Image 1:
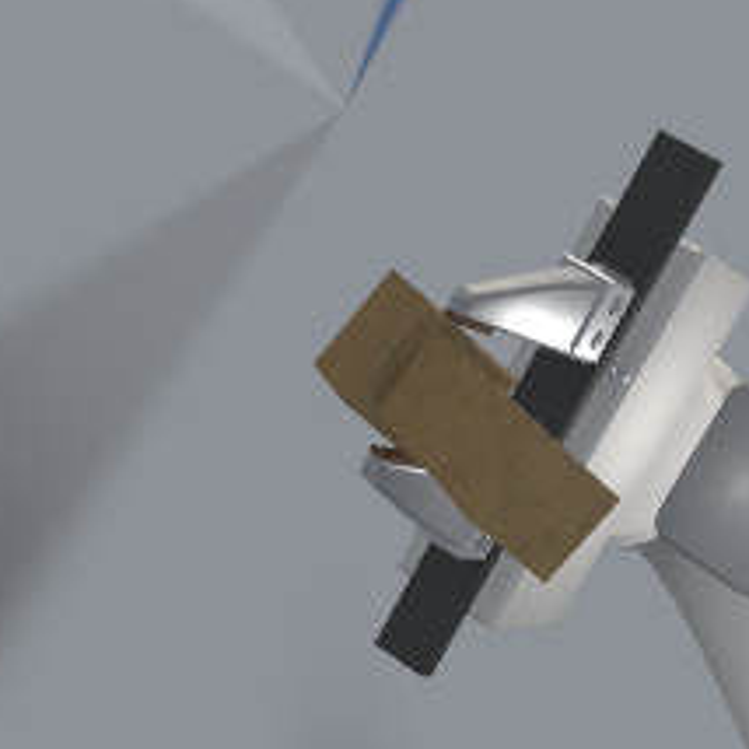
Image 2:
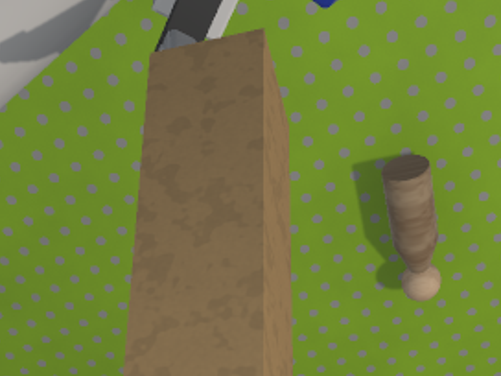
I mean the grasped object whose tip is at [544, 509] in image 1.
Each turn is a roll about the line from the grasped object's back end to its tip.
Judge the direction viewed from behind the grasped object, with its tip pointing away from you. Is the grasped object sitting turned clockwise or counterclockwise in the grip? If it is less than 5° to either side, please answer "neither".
Counterclockwise
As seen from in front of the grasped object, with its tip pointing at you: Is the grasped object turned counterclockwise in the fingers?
No
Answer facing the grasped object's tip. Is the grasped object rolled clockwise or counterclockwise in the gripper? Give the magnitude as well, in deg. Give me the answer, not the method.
13° clockwise
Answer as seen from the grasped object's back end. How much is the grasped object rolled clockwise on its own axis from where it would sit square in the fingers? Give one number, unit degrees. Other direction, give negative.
-13
